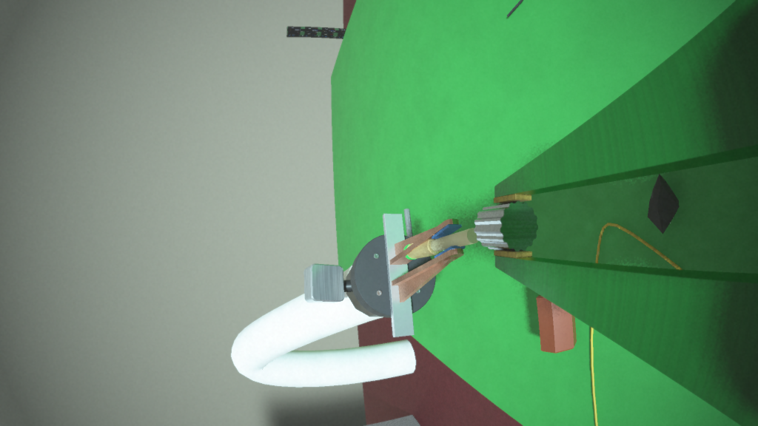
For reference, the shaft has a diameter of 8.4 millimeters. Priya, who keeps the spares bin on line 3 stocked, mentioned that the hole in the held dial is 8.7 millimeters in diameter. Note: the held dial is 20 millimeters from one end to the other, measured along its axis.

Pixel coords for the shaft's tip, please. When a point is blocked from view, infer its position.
(473, 235)
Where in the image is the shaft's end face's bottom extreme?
(475, 243)
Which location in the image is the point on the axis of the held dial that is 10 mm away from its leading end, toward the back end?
(505, 226)
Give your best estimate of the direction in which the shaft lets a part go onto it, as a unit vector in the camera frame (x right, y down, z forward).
[-0.26, 0.21, 0.94]
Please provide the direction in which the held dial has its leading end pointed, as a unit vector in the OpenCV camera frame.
[-0.20, 0.05, 0.98]
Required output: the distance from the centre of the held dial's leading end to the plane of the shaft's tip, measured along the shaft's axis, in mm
26
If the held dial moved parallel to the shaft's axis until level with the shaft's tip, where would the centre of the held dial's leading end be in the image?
(463, 235)
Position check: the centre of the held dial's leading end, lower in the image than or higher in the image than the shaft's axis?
higher
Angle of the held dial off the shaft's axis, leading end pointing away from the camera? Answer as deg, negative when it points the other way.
5
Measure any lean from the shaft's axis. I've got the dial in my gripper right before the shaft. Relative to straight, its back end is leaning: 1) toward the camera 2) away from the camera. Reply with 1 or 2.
1
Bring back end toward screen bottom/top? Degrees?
Toward screen top, 8°
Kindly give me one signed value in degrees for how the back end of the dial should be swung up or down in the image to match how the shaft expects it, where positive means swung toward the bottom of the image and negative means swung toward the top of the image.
-8°
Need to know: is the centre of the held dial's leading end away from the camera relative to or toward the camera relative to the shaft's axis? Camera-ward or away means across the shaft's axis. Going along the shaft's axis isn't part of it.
toward
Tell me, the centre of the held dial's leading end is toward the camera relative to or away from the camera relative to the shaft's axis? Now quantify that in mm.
6 mm toward
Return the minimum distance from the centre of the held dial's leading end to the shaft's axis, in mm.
6
